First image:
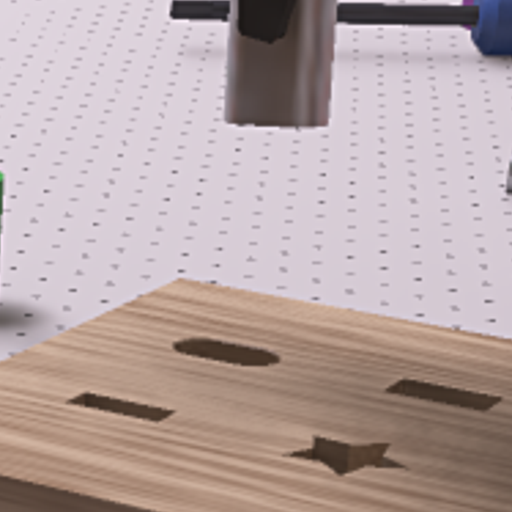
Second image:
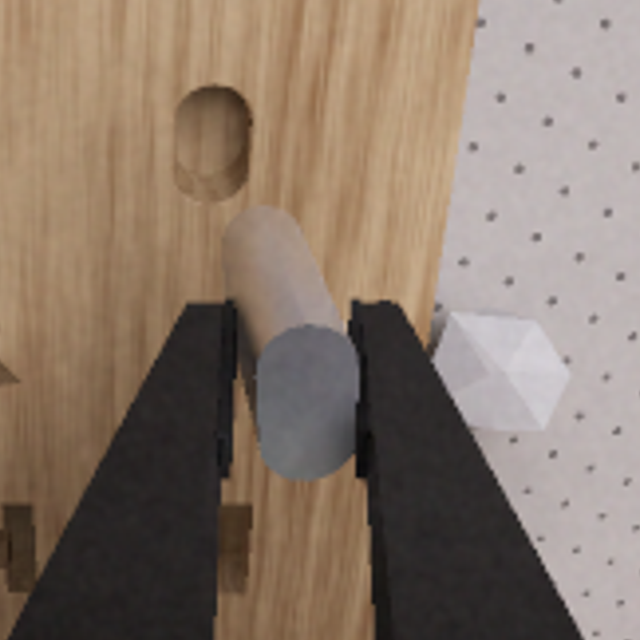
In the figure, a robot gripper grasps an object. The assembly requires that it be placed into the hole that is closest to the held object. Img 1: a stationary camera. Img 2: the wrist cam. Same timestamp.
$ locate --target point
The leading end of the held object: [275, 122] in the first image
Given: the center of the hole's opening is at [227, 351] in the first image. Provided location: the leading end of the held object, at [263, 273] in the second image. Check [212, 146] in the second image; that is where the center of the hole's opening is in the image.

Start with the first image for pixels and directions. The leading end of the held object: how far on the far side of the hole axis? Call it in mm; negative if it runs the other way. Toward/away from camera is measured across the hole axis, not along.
+2.7
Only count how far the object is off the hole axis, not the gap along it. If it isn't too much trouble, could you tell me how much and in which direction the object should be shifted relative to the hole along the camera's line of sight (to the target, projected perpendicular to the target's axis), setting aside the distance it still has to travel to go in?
2.7 mm toward the camera
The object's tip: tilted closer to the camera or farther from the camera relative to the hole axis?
closer
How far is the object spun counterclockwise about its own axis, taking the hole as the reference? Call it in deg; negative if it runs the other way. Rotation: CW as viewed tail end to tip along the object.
+5.7
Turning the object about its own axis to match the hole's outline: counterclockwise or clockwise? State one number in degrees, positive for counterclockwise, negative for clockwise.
-5.7
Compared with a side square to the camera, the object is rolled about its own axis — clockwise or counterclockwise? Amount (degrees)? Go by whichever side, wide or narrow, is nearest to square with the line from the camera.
18.3° clockwise
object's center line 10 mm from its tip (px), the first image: [280, 50]
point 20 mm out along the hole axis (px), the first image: [242, 218]
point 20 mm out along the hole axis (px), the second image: [221, 206]
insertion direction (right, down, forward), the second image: [-0.13, -0.50, 0.86]
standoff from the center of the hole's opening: 33.4 mm
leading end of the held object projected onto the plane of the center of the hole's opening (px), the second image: [239, 160]
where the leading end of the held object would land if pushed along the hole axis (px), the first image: [249, 348]
